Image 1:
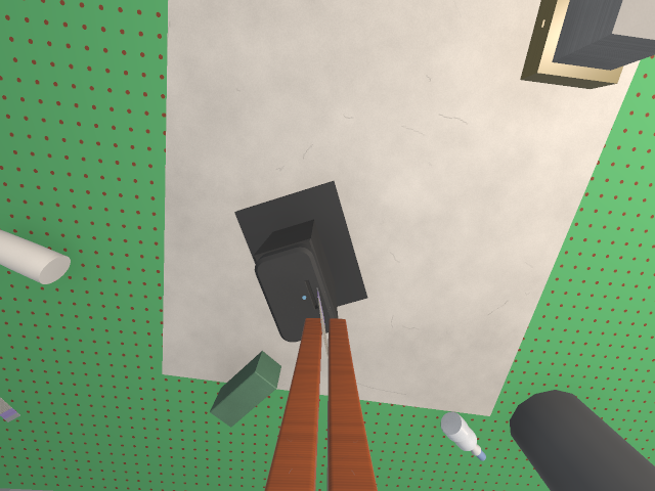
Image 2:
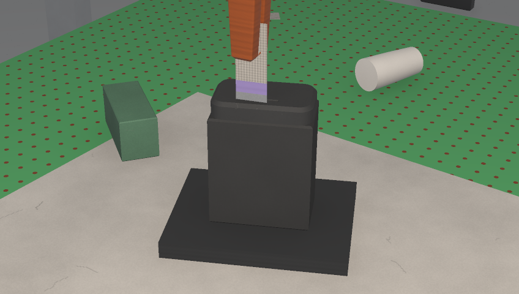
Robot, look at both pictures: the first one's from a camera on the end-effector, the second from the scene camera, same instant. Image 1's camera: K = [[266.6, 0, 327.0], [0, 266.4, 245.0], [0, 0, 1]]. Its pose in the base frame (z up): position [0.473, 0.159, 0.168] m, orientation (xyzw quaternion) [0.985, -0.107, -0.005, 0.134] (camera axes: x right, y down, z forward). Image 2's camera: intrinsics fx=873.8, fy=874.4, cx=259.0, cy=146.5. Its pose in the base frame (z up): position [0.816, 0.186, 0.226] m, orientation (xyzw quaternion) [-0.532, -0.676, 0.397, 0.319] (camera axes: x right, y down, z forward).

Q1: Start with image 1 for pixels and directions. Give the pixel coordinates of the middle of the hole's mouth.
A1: (311, 295)

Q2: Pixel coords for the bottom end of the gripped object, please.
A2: (320, 301)

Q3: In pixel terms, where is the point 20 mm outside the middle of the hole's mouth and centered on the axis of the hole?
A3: (309, 316)

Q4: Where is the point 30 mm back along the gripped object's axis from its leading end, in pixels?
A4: (324, 335)

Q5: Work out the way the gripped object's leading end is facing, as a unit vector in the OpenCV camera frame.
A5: [-0.08, -0.24, 0.97]

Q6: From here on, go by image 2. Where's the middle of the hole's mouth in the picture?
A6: (260, 99)

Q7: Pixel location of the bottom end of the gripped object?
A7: (251, 100)

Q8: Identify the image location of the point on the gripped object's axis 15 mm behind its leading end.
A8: (251, 72)

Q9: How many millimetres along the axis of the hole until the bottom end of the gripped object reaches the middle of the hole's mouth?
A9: 0.8 mm

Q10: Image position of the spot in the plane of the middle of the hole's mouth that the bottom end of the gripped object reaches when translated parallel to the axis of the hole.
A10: (251, 102)

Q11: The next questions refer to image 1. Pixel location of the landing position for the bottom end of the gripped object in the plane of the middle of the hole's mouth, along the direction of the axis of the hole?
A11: (320, 300)

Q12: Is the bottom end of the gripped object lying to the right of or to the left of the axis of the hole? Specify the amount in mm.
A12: right, 4.3 mm

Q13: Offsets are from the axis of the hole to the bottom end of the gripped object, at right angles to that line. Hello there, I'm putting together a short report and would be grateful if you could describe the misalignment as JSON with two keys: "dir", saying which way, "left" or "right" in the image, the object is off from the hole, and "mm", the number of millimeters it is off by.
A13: {"dir": "right", "mm": 4.3}

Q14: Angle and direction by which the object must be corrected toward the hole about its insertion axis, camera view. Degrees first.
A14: 6° counterclockwise

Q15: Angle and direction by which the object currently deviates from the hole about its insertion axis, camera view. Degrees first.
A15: 6° clockwise

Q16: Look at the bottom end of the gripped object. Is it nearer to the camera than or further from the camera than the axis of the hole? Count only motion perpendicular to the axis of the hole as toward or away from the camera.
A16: further

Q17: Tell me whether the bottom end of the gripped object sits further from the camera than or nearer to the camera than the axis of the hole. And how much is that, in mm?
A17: further, 2.7 mm

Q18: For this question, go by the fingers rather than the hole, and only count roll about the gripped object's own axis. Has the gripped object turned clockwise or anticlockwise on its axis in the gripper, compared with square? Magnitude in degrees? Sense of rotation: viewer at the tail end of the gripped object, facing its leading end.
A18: anticlockwise, 12 degrees

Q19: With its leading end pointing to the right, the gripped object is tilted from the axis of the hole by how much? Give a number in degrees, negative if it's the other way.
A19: -4
